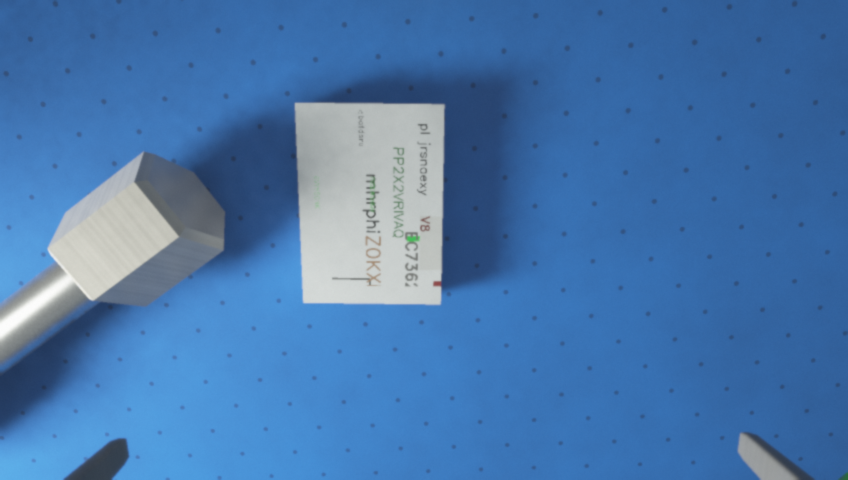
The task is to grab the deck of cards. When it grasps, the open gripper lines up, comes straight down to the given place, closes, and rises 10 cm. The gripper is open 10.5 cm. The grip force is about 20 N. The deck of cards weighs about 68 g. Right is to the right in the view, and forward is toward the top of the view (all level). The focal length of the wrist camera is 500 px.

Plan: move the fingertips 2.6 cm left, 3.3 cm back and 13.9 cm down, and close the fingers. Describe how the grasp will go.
The fingers miss it, and close on air.
